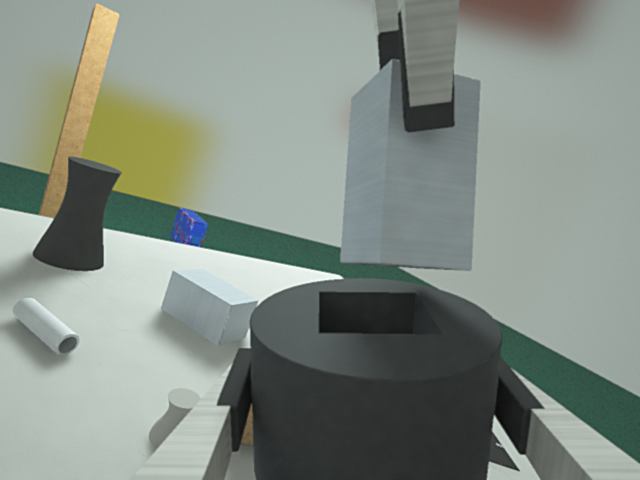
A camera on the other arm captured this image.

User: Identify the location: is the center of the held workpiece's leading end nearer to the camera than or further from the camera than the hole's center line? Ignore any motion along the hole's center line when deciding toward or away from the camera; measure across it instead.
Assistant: further
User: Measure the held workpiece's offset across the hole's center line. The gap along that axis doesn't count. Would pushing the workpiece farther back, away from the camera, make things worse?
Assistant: Yes
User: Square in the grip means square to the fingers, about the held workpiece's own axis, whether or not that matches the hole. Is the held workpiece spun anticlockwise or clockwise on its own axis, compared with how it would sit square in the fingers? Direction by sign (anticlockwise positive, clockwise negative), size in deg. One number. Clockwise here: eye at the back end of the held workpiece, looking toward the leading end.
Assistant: 17
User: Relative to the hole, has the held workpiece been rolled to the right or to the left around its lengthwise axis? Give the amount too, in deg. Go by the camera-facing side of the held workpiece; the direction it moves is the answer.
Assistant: 18 degrees right
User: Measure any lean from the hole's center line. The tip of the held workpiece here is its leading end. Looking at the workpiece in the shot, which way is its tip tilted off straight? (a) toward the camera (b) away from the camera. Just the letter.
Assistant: a
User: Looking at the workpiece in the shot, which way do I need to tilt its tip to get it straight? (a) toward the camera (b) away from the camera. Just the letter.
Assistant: b
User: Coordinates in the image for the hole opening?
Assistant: (373, 310)
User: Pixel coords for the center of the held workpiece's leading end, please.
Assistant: (401, 266)
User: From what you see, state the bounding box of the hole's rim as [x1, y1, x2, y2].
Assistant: [318, 291, 443, 334]
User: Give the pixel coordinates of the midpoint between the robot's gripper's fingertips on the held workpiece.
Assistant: (413, 124)
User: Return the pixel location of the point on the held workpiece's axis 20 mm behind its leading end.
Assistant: (404, 209)
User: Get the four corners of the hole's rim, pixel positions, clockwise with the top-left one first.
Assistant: (319, 291), (415, 292), (443, 334), (318, 333)
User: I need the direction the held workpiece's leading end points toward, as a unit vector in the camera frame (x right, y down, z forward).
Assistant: [-0.07, 1.00, -0.06]
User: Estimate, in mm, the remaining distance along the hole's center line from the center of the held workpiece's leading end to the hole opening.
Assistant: 12 mm
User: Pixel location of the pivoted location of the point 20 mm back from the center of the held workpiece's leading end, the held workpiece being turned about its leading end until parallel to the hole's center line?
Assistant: (404, 209)
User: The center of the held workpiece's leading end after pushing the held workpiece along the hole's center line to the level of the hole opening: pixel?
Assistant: (399, 298)
